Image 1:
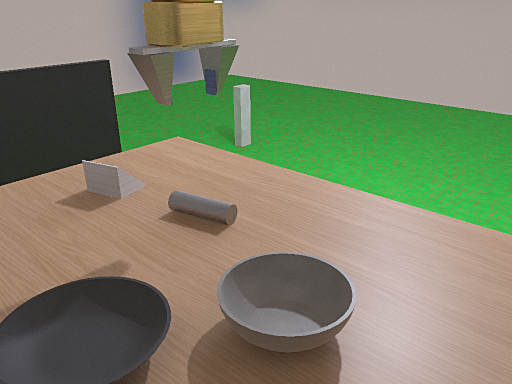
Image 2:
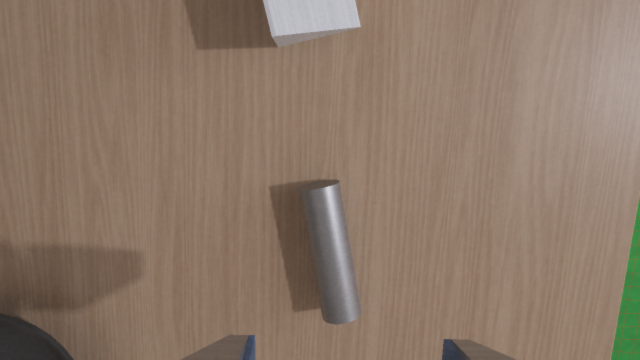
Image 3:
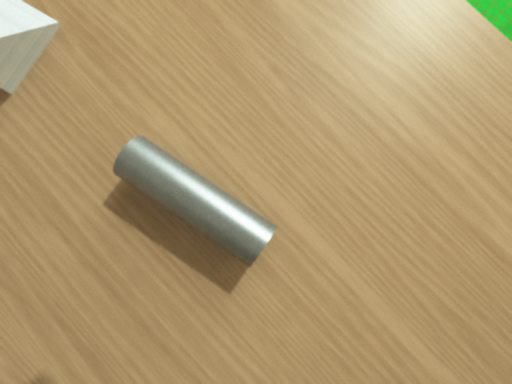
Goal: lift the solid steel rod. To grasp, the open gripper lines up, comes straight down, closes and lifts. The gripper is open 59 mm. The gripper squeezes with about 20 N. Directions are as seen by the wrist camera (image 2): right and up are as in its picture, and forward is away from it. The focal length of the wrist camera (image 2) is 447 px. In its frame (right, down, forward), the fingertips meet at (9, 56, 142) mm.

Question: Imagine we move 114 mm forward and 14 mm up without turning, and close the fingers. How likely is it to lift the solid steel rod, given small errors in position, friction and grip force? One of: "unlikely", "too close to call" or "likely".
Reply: unlikely

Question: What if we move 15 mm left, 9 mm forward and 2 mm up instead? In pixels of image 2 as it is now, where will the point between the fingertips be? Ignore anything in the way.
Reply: (301, 340)

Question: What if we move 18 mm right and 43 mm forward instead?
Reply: (387, 316)

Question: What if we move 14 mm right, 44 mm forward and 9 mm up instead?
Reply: (375, 295)

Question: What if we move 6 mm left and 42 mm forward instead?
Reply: (327, 316)
